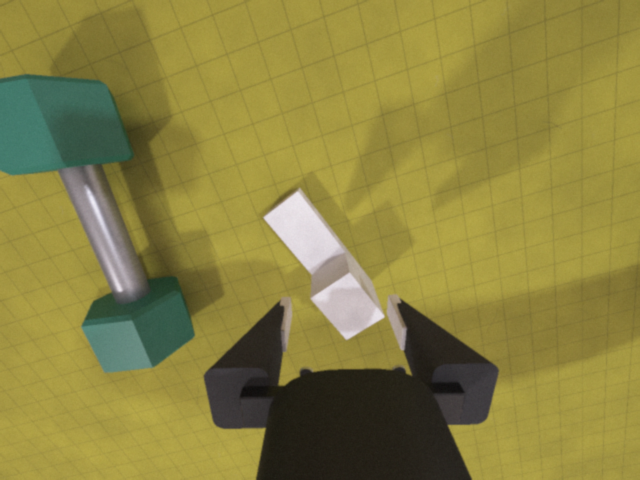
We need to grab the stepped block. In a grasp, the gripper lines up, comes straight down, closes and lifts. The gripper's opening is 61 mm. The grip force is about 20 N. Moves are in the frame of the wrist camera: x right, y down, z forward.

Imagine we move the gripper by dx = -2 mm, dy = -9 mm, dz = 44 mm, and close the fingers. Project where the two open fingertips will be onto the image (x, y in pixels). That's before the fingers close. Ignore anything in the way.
[294, 281] and [371, 280]

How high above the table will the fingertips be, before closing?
27 mm

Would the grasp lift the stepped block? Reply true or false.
true
